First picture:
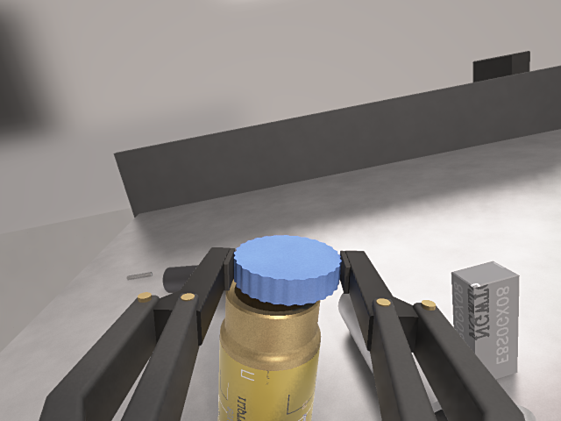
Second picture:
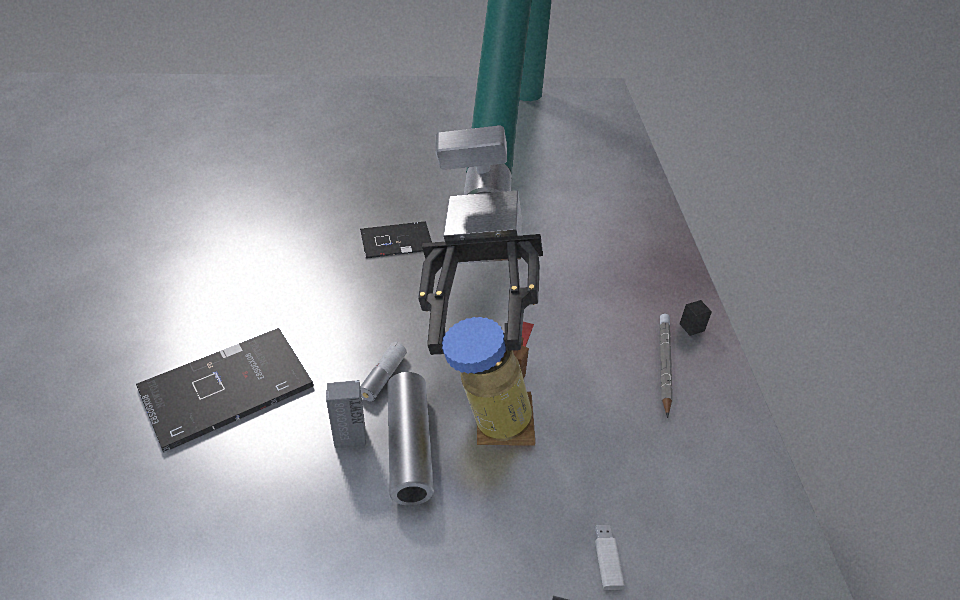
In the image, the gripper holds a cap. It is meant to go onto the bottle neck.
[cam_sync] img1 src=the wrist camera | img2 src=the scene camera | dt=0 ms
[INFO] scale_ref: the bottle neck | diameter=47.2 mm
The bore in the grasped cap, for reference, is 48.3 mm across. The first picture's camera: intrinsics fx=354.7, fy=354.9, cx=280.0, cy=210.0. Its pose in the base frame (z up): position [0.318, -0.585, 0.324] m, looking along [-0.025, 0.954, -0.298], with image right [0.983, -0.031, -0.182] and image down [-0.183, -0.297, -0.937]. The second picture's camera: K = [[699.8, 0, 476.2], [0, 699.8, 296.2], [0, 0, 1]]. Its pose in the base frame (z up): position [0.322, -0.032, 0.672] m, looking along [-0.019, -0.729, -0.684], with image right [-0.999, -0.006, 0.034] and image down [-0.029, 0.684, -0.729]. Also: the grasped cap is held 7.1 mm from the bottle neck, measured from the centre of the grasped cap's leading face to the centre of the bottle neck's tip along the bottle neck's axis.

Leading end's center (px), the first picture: [286, 276]
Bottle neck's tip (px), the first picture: [273, 289]
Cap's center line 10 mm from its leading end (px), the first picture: [287, 258]
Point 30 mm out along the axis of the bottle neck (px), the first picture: [277, 233]
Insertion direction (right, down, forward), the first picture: [-0.07, 0.95, 0.29]
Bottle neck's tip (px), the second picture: [484, 353]
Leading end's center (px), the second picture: [475, 349]
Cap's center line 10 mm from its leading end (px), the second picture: [473, 341]
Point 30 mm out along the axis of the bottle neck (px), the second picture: [476, 329]
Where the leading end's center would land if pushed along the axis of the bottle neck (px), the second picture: [477, 354]
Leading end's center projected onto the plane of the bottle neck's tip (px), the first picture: [285, 289]

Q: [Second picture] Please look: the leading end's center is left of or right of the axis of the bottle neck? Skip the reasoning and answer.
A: Left

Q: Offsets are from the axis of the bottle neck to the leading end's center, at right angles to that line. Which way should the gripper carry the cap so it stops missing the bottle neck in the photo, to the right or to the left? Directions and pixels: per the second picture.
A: It should carry it to the right.

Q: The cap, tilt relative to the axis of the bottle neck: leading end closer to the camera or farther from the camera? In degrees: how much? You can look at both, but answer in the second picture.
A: 0°

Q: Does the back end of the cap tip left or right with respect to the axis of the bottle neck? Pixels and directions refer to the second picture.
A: Right

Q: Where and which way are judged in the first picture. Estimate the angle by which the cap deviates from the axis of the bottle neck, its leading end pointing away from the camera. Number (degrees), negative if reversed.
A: 0
